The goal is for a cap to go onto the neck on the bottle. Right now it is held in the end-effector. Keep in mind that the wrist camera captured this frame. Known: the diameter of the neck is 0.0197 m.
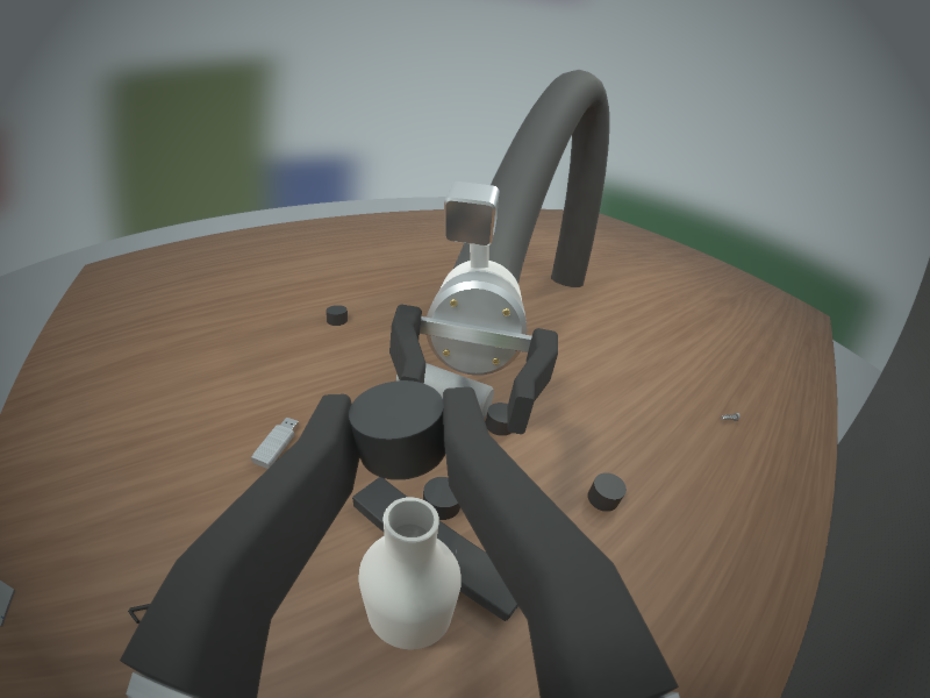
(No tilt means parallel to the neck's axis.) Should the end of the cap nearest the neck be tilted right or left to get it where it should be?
left
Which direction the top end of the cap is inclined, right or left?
It is inclined to the left.
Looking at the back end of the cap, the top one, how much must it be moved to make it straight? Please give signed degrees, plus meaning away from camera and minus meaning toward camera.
-3°
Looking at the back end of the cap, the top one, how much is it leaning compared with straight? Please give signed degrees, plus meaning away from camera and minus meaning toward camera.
+3°
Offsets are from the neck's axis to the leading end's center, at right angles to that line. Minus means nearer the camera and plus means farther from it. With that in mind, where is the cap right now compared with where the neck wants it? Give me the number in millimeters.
+1 mm
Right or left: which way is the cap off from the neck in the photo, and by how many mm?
Left, 3 mm
